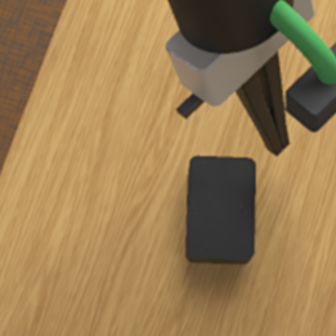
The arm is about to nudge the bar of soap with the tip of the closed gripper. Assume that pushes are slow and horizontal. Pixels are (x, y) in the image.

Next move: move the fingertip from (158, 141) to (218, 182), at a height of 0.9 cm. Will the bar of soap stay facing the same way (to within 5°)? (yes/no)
no
